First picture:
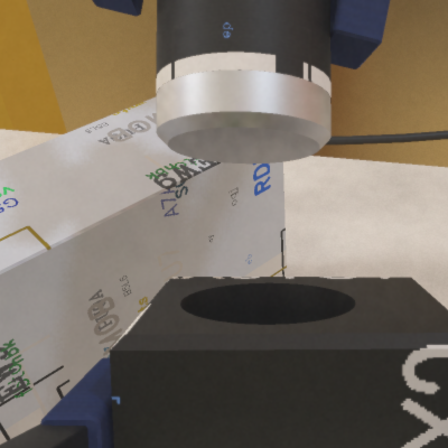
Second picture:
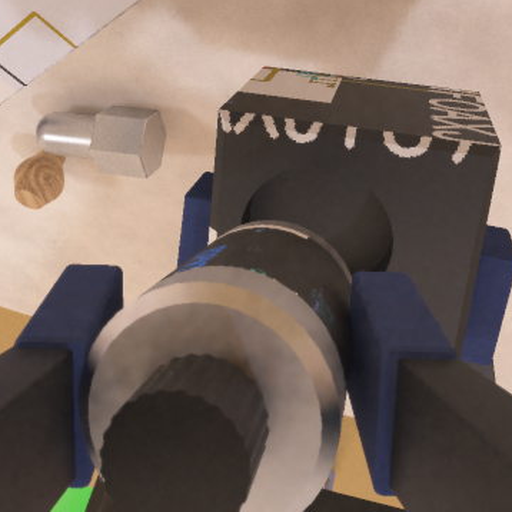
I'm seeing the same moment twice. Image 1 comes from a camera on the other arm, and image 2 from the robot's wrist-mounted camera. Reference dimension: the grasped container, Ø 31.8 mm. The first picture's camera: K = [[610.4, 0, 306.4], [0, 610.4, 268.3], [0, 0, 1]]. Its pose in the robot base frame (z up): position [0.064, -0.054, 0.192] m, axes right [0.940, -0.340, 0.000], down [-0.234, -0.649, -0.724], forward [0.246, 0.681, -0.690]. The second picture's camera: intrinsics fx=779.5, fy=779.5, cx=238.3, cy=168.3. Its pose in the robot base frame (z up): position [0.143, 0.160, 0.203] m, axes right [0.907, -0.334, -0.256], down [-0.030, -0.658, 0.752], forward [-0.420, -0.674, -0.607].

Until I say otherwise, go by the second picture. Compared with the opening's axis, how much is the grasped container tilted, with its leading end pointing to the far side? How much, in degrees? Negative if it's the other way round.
+13
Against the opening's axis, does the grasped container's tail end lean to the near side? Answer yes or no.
Yes
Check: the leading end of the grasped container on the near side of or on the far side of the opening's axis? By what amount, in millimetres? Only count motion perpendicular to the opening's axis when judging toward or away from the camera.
2.5 mm to the far side
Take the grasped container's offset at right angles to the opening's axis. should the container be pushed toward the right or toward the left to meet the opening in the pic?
toward the right
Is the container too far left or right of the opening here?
left
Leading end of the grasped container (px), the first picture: (244, 147)
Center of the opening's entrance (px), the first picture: (268, 300)
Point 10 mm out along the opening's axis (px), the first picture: (268, 250)
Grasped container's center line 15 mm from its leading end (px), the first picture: (244, 67)
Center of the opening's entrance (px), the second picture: (315, 239)
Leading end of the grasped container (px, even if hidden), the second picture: (272, 302)
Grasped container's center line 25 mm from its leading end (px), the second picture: (250, 340)
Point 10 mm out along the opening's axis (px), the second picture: (309, 257)
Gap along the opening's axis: 29.5 mm
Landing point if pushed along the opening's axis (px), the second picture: (294, 243)
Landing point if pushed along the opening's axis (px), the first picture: (245, 303)
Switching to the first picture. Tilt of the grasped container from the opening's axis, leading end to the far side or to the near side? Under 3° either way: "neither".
Near side
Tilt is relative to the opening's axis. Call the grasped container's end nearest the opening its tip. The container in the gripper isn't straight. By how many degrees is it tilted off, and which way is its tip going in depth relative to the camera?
13°, tip toward the camera
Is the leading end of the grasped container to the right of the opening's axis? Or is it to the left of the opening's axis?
Left
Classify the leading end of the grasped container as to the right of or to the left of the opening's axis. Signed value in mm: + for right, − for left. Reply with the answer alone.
-4.4
